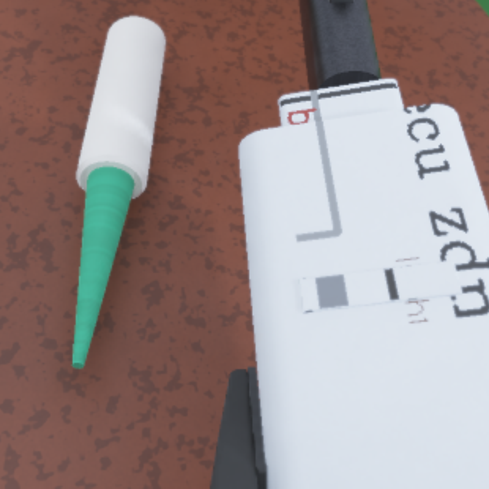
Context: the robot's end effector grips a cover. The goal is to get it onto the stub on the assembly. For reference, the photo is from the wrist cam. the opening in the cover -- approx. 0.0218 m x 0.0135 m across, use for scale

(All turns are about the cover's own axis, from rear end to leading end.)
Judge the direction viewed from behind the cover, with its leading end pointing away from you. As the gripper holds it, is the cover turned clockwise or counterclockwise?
Counterclockwise

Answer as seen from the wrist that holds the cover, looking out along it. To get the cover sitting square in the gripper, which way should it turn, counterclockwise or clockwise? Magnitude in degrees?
Clockwise, 11°

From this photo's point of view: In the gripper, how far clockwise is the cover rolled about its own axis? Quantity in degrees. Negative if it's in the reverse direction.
-11

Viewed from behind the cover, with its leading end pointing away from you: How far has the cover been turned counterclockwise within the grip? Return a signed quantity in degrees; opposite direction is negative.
11

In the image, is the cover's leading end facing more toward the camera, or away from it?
Away
